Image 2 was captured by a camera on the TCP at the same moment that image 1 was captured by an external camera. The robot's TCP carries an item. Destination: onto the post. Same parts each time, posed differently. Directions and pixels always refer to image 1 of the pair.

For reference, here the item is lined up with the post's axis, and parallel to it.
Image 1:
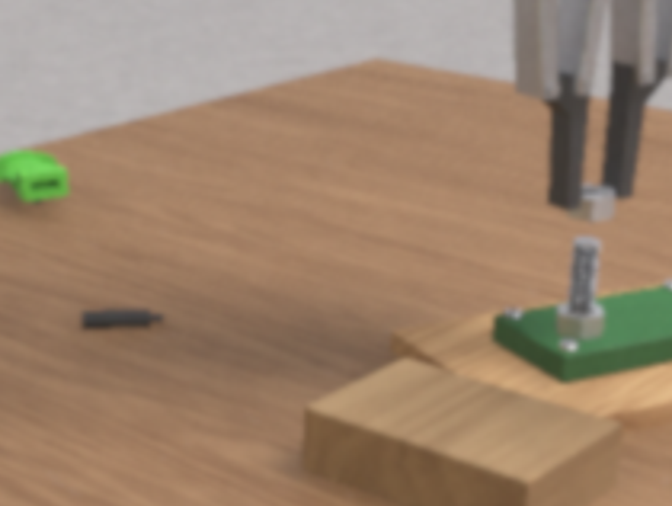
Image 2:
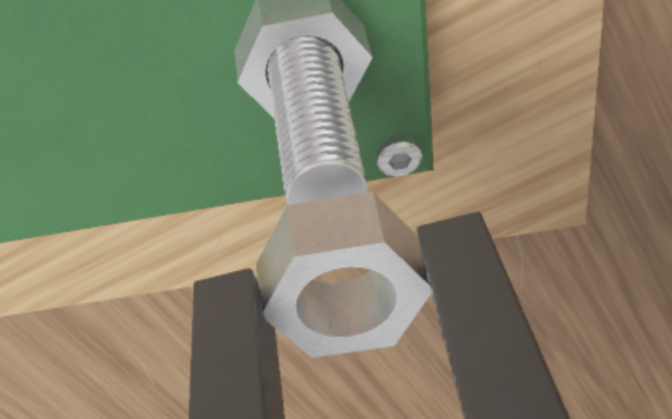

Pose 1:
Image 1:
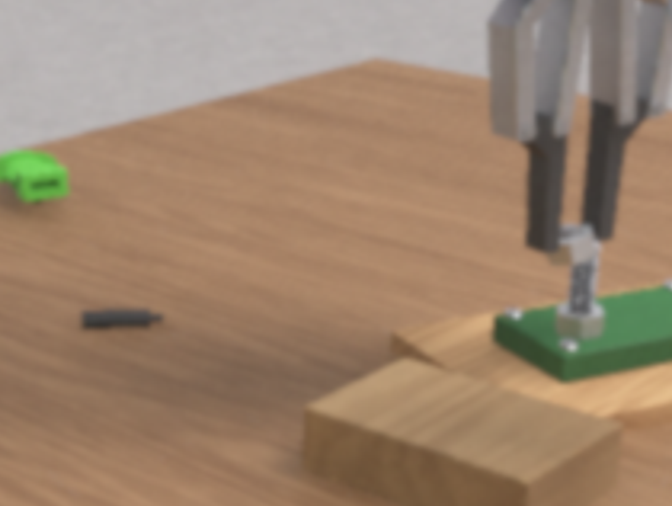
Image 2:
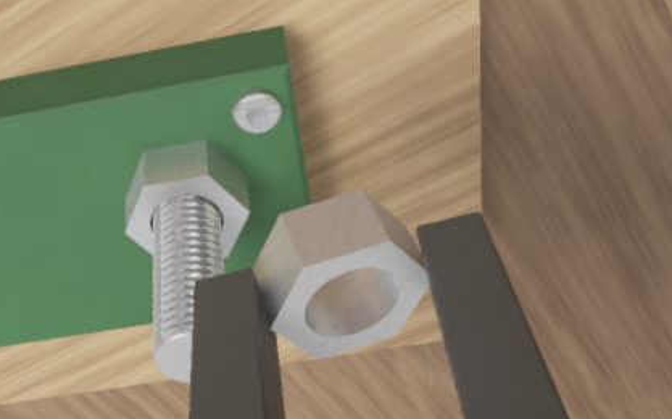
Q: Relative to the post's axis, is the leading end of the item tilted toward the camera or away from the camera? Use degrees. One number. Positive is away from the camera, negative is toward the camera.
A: 3
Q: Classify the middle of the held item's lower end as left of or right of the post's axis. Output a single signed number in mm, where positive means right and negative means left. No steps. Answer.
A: -4.8
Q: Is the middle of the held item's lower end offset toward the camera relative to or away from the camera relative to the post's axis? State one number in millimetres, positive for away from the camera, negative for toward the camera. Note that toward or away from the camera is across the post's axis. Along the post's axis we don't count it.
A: -25.2
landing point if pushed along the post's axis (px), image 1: [570, 262]
